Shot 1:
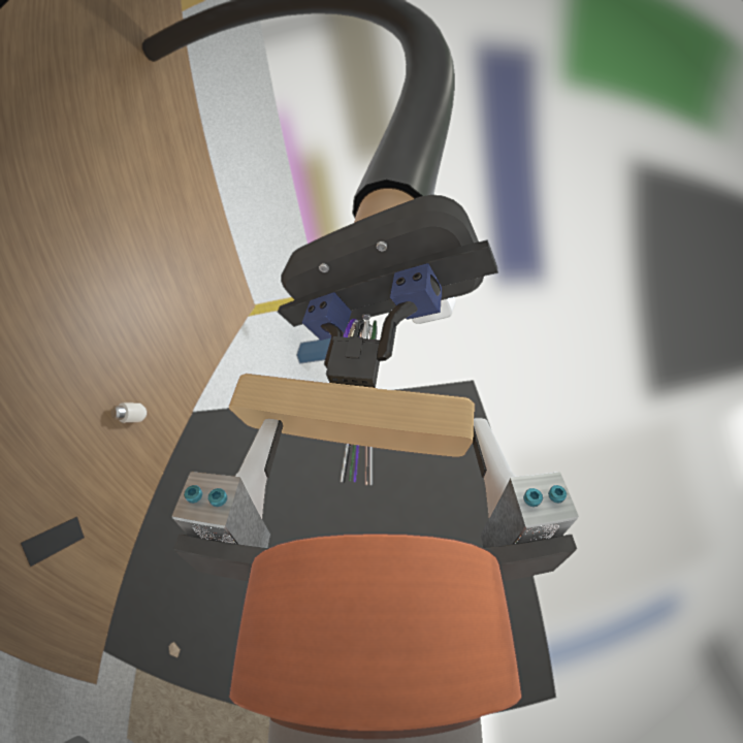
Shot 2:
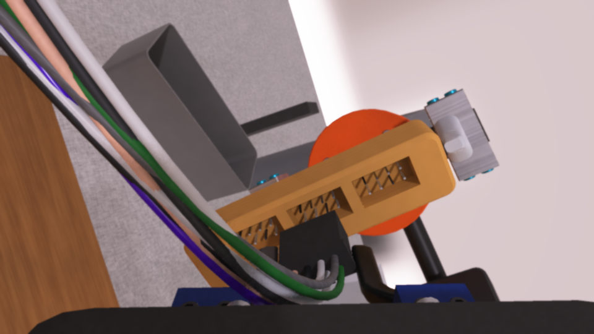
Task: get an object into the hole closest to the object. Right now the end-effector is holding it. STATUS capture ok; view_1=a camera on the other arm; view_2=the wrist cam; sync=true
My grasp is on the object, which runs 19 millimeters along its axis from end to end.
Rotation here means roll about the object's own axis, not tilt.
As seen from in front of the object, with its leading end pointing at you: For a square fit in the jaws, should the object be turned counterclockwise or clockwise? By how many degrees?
25° counterclockwise
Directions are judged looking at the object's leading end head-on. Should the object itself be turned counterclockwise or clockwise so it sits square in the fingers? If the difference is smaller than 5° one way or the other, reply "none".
counterclockwise
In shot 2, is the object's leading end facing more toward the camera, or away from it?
away
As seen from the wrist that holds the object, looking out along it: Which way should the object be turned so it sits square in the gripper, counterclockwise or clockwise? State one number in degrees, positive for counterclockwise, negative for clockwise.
-25
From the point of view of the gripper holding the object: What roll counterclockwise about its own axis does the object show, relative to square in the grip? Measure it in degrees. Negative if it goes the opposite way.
+25
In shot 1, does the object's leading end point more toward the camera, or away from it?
toward
